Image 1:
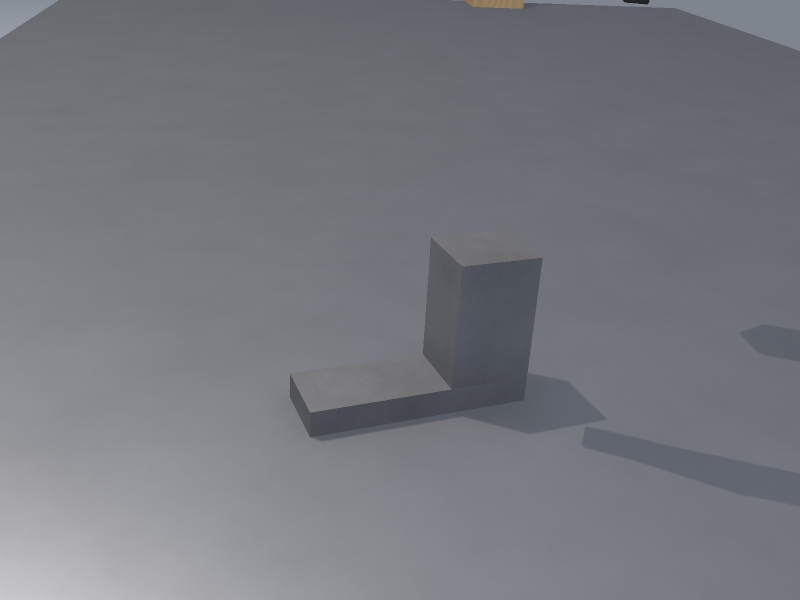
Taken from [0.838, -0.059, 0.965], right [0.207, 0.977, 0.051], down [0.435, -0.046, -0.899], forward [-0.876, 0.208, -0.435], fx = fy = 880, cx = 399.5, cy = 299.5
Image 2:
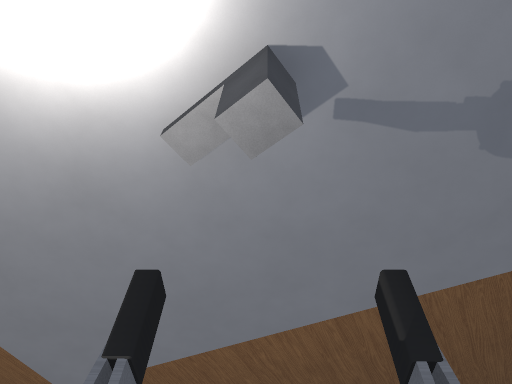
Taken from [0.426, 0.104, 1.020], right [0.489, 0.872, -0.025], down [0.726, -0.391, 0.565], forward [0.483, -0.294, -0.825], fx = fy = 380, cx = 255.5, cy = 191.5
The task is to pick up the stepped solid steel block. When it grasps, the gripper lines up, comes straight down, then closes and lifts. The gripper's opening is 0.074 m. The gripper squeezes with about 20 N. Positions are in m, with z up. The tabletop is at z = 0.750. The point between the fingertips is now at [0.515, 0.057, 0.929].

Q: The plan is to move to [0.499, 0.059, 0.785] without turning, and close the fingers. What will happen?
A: It's held firmly, and lifts cleanly.

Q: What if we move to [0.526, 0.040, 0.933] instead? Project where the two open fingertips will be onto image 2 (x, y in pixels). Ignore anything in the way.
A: [143, 324] and [346, 325]

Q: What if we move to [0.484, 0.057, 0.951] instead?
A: [73, 276] and [357, 276]

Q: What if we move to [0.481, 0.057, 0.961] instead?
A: [47, 298] and [360, 299]

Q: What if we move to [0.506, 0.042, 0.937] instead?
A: [106, 300] and [329, 301]

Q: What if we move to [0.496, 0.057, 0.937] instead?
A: [120, 265] and [362, 265]

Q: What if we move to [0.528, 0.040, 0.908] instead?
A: [162, 276] and [337, 277]

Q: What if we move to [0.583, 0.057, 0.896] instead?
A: [258, 315] and [406, 316]
